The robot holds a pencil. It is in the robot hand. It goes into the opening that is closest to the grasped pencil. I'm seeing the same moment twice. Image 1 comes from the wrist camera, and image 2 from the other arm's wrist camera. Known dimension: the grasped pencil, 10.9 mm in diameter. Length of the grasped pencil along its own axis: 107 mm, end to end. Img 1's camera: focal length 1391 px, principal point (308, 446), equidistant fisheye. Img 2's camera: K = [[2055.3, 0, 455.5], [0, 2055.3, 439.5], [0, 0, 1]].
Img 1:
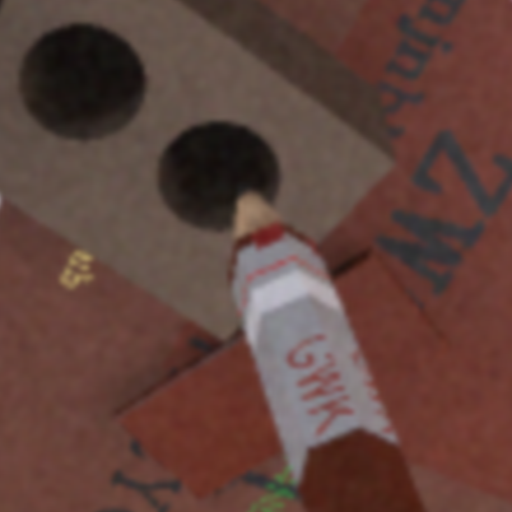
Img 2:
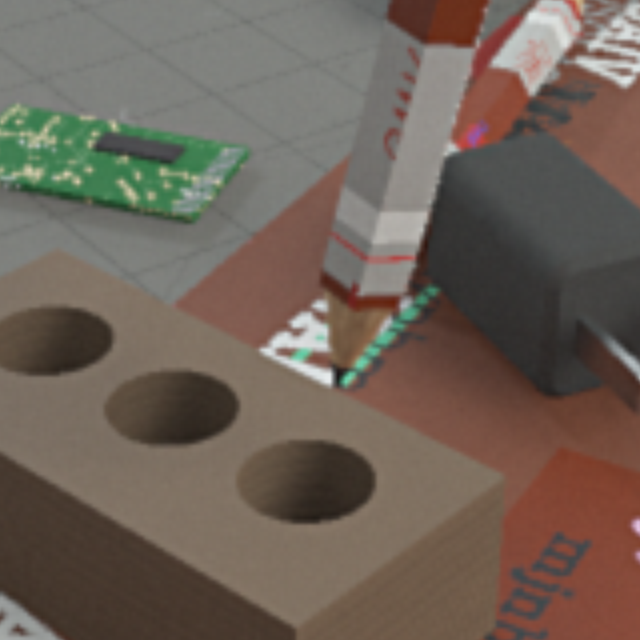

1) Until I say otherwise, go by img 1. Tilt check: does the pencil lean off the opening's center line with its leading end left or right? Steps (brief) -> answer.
Leading end at (243, 187)
50 mm back along its center line: (348, 467)
If it were straight, that would be at (247, 429)
The difference has a component of 103.1 px right
At about 10.32 px/mm, that's 103.1 / 10.32 = 10.0 mm
Its rear end leans asin(10.0 / 50) = 12° that way, so its leading end points left
Answer: Left
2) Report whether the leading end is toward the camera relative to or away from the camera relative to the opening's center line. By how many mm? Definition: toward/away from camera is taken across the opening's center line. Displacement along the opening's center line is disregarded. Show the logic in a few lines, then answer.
Img 1: leading end at (243, 187), opening at (218, 177)
Img 2: leading end at (336, 382), opening at (306, 480)
Let g be the gap along the axis, d the offset away from img 1's camera, and s the offset to the right in img 1
s ≈ 3.2 mm
In img 1 it looks 1.1 mm out along the axis: 0.45 g + 0.89 d - 0.02 s = 1.1
In img 2 it looks 11.4 mm out along the axis: 0.8 g - 0.6 d - 0.04 s = 11.4
Solving: g = 11.2 mm, d = -4.3 mm
Answer: Toward, 4.3 mm
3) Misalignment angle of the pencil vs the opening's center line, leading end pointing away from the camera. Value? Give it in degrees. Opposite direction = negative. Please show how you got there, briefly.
Leading end at (243, 187)
50 mm back along its center line: (348, 467)
If it were straight, that would be at (247, 429)
The difference has a component of 46.3 px away from the camera
At about 8.14 px/mm, that's 46.3 / 8.14 = 5.7 mm
Its rear end leans asin(5.7 / 50) = 7° that way, so its leading end points toward the camera
Answer: -7
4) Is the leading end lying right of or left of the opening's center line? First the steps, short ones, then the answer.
Leading end at (243, 187), opening at (218, 177)
Gap along the axis ≈ 11.2 mm
Pushed straight in, it lands at (243, 148)
Its miss has a component of 24.4 px right
Scale that way ≈ 7.55 px/mm
Offset = 24.4 / 7.55 = 3.2 mm
Answer: Right
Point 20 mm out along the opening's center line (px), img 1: (217, 252)
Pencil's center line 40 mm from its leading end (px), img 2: (413, 100)
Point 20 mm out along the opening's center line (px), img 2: (306, 338)
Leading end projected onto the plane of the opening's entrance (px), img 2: (336, 459)
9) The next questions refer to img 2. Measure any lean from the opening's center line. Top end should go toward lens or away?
away
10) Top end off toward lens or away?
toward
